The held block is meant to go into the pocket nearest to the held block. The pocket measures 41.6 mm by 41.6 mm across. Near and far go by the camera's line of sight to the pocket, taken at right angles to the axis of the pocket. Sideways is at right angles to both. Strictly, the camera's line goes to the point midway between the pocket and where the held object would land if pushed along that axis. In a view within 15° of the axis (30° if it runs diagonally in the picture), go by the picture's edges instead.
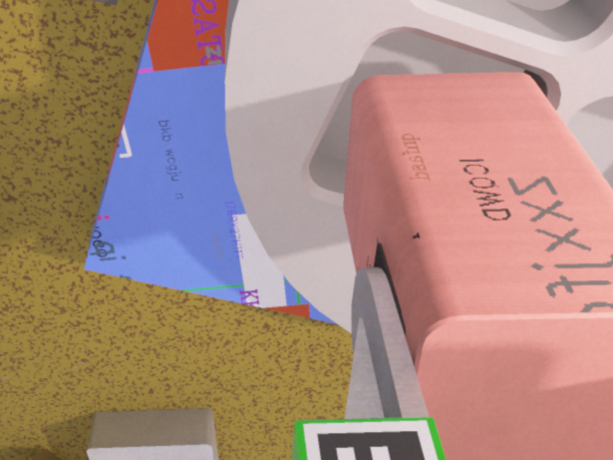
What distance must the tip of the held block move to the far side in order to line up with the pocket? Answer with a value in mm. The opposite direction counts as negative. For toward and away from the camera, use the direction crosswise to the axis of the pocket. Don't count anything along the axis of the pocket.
-2.7
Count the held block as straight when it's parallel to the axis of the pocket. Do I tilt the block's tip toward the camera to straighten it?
Yes.
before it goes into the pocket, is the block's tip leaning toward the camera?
no
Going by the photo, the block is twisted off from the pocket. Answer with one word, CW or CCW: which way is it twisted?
CCW
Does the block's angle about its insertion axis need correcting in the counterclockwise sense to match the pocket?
No.
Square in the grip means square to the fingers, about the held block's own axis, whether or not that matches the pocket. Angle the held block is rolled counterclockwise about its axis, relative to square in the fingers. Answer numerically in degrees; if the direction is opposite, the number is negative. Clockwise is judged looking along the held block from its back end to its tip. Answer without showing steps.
1.5
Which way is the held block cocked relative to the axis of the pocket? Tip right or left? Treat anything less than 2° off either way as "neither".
neither
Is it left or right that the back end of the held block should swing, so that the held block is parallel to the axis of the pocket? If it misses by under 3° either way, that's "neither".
neither
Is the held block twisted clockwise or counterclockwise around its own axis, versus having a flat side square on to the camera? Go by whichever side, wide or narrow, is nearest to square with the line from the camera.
Clockwise
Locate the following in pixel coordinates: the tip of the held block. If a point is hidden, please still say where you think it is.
[433, 152]
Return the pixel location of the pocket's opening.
[425, 140]
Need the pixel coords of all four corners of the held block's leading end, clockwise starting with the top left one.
[355, 76], [537, 72], [501, 217], [343, 220]
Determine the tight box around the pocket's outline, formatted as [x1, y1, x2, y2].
[300, 27, 565, 229]
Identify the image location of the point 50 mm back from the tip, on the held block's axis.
[501, 317]
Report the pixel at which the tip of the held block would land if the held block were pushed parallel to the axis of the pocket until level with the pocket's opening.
[432, 147]
